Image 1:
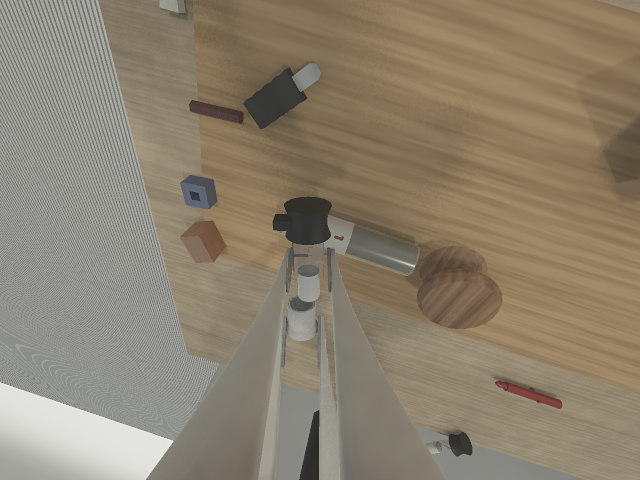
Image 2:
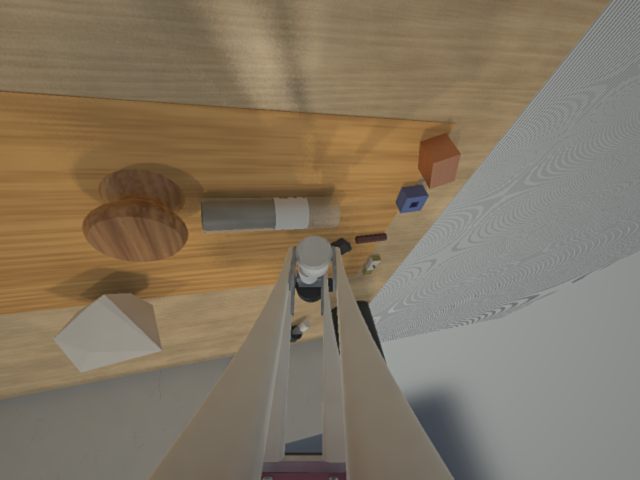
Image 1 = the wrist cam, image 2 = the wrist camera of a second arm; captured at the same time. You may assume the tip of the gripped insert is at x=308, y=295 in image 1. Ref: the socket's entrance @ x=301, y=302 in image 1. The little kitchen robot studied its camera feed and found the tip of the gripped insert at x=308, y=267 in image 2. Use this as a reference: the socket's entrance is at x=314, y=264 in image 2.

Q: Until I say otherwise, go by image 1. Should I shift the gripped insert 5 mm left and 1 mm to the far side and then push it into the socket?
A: Yes. It's already straight, so go ahead.
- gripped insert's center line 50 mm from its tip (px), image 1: x=308, y=222
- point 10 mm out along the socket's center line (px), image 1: x=301, y=290
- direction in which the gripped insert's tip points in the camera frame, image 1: [-0.02, 0.88, 0.47]
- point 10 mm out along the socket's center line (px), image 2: x=315, y=268
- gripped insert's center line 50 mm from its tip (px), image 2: x=310, y=284
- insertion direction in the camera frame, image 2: [0.01, -0.37, -0.93]
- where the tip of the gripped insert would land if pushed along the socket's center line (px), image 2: x=307, y=264
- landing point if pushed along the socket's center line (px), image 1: x=308, y=303
